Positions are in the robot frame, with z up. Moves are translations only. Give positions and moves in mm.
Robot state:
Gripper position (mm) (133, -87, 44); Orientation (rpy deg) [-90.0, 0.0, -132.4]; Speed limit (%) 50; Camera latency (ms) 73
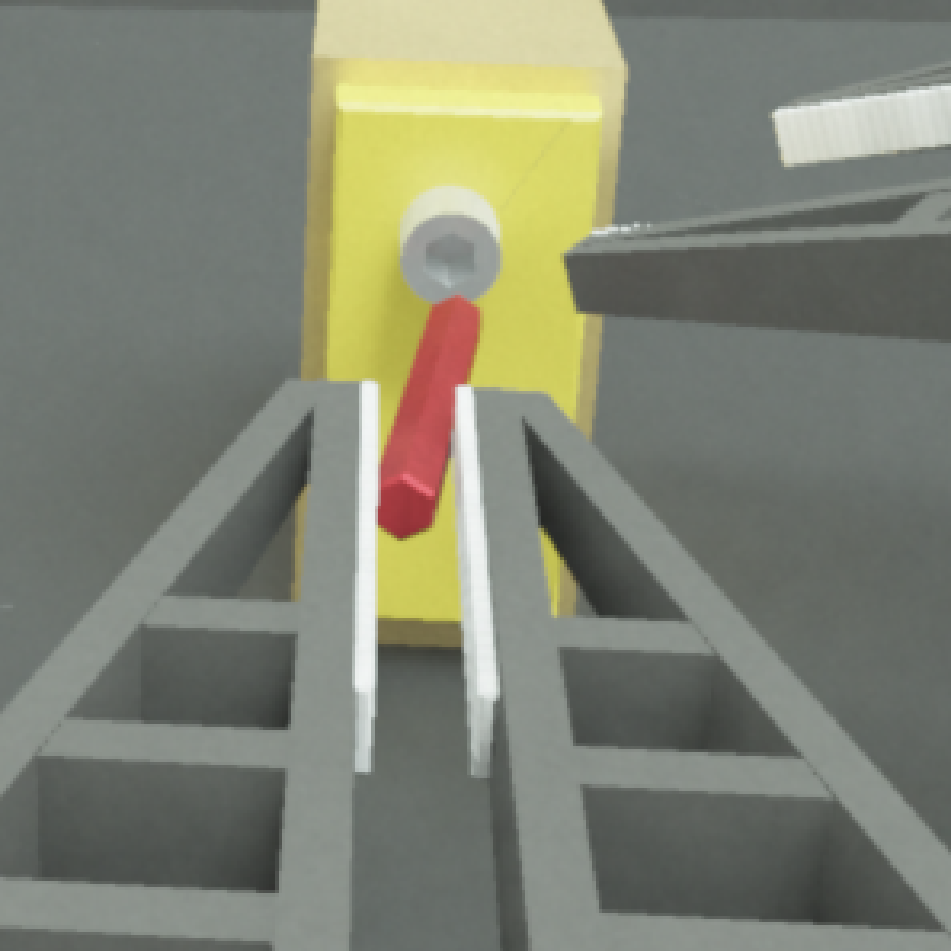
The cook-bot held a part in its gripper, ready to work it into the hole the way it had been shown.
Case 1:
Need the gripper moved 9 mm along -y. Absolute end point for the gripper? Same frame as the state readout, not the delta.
(133, -96, 44)
